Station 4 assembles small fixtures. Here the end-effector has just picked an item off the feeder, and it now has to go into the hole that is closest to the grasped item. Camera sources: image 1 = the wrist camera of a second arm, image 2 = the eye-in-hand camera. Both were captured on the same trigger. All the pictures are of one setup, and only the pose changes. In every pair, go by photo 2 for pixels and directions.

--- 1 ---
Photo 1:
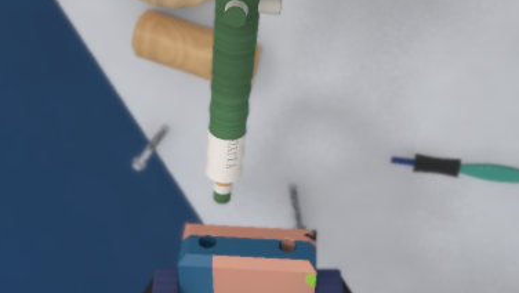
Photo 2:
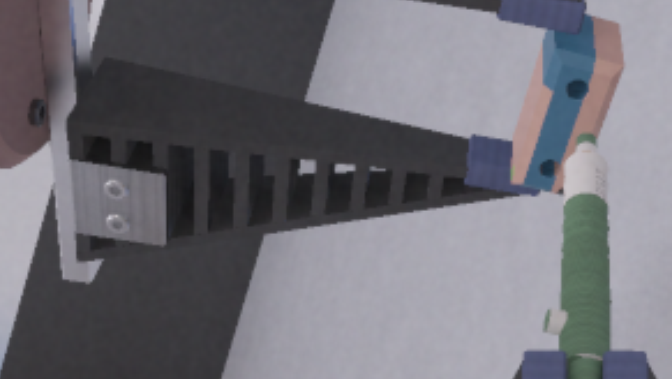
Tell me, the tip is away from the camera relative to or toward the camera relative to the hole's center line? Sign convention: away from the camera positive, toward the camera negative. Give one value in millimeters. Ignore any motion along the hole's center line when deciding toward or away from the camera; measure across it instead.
+3.7
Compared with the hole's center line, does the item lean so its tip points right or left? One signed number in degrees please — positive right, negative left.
+2
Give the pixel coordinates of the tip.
(586, 140)
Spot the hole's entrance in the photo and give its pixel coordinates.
(577, 89)
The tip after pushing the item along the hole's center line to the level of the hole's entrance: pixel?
(584, 108)
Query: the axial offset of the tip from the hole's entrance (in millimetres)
10.7

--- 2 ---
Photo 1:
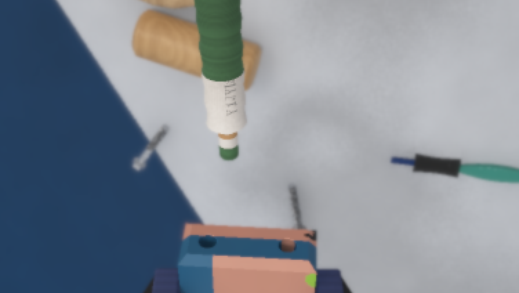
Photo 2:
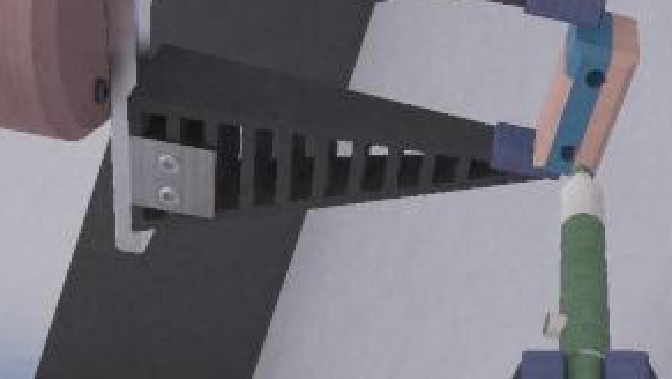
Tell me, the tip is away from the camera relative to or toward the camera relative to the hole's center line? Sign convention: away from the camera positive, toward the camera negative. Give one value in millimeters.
+4.8
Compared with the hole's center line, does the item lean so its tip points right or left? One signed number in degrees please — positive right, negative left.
-1
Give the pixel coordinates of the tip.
(581, 173)
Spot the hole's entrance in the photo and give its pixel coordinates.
(596, 79)
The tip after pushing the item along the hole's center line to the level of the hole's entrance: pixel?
(582, 101)
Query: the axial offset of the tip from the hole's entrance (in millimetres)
24.9

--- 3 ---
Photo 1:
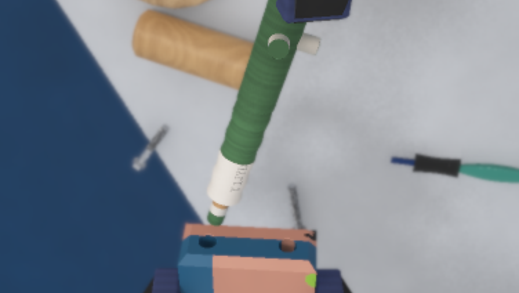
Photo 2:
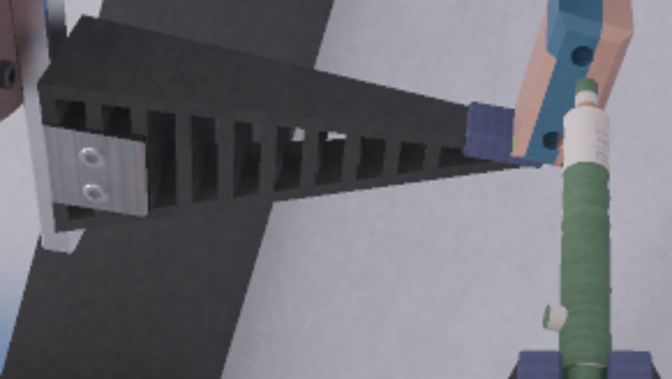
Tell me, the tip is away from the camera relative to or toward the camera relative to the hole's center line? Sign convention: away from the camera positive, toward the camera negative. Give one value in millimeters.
+1.9
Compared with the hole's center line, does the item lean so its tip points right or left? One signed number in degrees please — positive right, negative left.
+1
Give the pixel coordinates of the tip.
(586, 84)
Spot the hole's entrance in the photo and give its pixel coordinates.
(583, 57)
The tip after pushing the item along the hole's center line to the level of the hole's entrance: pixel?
(586, 67)
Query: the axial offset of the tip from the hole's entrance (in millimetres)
5.4
